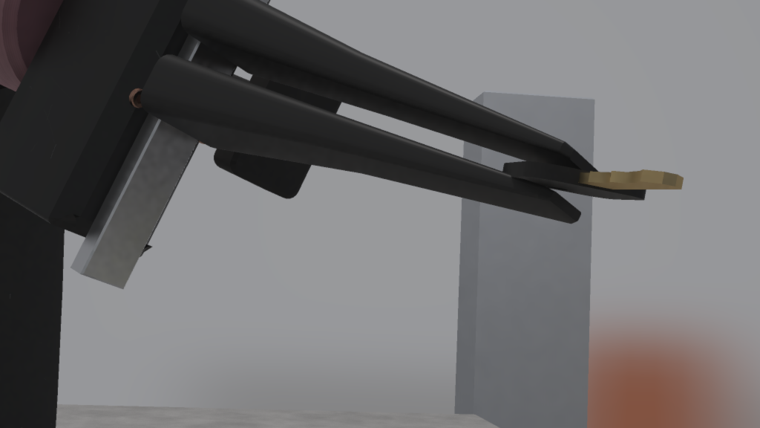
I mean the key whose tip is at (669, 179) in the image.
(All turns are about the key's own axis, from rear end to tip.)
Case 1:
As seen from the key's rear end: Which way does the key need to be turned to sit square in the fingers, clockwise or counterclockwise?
Counterclockwise

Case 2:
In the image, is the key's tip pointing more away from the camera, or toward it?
Toward

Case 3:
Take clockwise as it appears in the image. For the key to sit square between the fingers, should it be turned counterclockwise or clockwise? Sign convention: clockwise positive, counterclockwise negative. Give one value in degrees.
16

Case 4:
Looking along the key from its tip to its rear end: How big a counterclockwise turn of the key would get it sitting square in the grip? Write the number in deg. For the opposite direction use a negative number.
-16

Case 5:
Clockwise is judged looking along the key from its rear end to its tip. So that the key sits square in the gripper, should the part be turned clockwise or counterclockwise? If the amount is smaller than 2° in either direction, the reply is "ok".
Counterclockwise
